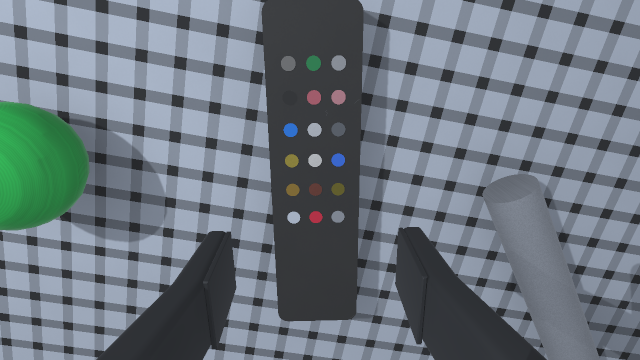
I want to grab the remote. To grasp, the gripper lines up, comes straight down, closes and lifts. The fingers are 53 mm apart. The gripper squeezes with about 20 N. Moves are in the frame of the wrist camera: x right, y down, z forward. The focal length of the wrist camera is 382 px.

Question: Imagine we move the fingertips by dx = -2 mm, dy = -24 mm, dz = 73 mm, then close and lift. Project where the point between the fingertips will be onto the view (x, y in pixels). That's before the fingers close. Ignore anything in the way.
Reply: (313, 183)

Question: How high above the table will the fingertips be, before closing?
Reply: 23 mm

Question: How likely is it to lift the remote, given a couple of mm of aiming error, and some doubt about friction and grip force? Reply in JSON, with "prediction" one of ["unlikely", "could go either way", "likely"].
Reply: {"prediction": "unlikely"}

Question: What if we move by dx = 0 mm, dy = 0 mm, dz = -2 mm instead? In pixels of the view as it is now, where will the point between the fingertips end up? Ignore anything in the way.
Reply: (315, 259)

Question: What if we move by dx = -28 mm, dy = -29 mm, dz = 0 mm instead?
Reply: (228, 168)

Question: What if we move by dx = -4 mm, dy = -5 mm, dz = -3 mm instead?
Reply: (302, 243)

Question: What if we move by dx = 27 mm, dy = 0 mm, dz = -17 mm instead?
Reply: (411, 270)
